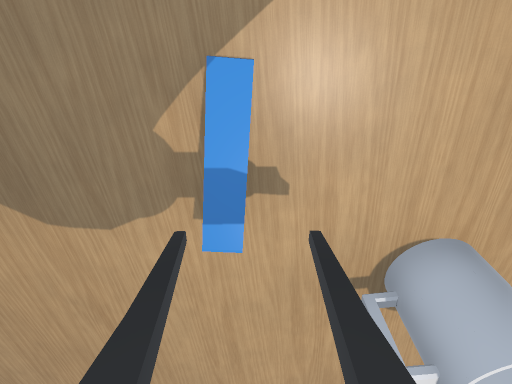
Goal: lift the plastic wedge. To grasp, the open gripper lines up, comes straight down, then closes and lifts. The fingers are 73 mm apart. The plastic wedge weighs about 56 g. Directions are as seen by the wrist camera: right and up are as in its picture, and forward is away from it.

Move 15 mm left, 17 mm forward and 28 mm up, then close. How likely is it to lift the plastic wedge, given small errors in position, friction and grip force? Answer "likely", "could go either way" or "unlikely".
likely

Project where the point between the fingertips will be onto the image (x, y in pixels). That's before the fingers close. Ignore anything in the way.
(225, 187)

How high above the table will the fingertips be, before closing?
20 mm
